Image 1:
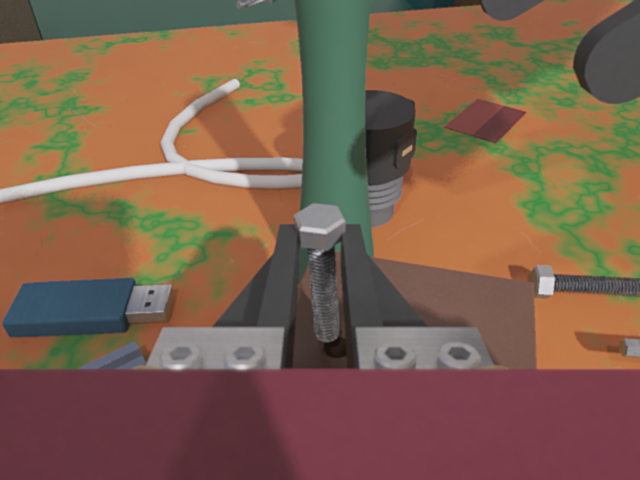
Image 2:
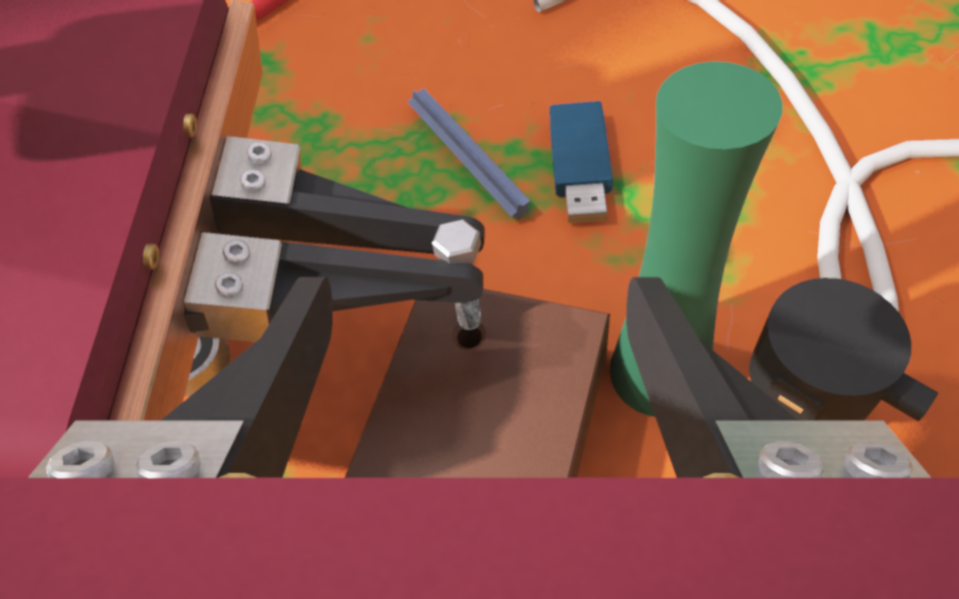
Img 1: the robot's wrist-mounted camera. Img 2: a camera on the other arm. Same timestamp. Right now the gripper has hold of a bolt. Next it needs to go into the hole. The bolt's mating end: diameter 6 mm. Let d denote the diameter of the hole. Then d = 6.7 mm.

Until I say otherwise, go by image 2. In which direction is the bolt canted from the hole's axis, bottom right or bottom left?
Left
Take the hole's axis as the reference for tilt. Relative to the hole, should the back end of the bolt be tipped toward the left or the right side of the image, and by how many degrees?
Toward the left side, 2 degrees
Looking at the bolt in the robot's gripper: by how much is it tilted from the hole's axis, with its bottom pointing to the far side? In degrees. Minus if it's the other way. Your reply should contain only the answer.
-1
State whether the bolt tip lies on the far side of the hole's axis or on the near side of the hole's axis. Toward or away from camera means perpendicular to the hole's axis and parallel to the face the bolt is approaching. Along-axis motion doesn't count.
Far side
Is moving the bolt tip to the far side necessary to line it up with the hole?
No
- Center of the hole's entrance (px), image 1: (336, 343)
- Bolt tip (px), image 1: (327, 333)
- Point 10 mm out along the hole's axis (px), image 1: (336, 315)
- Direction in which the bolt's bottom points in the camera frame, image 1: [0.05, 0.78, 0.62]
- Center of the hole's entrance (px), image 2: (469, 334)
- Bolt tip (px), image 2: (469, 320)
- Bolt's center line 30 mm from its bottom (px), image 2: (457, 249)
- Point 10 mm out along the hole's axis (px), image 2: (464, 315)
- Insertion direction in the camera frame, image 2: [0.10, 0.53, 0.84]
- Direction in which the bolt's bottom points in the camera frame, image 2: [0.08, 0.56, 0.83]
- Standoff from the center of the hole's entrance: 3.3 mm
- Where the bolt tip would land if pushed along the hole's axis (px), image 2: (471, 327)
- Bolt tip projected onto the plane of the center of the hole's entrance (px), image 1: (327, 342)
